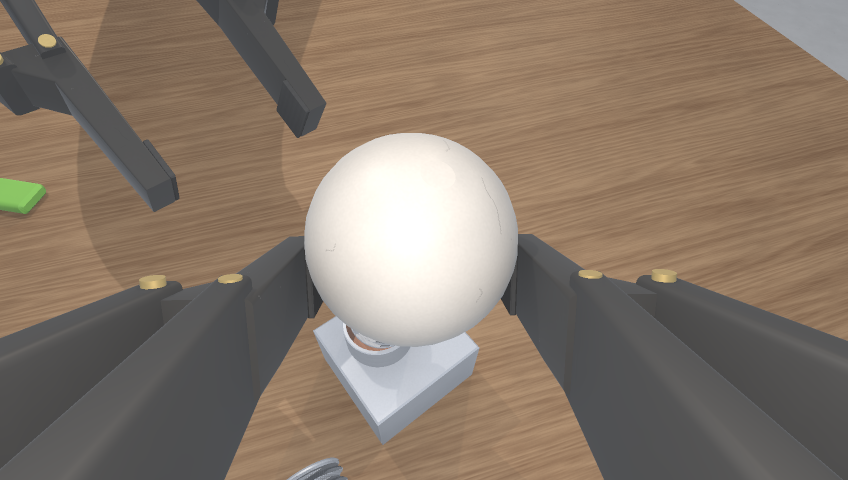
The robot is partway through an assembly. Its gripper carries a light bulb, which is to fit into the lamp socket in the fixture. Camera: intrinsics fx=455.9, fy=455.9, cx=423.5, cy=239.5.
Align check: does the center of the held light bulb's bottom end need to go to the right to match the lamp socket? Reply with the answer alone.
No
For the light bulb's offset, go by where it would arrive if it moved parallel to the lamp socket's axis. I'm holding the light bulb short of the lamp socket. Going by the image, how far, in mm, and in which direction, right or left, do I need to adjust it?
1.3 mm, left
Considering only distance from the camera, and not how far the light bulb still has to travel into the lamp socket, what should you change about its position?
Move it farther from the camera
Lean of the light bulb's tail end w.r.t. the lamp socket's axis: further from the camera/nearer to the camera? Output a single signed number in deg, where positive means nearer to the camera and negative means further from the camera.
7
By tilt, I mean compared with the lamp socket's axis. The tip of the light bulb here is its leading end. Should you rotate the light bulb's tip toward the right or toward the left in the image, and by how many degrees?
Toward the right, 11°
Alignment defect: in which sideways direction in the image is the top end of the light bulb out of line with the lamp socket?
Right
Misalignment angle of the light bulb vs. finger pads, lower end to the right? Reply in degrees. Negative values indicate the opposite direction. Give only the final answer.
-12
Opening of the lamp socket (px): (377, 320)
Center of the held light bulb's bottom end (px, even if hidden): (380, 318)
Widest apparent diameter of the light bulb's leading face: 60 px
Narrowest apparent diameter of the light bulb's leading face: 56 px
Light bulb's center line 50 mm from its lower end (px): (404, 256)
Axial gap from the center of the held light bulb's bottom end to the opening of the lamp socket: 13.5 mm
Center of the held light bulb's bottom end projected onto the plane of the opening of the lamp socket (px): (382, 332)
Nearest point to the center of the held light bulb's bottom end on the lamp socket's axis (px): (375, 305)
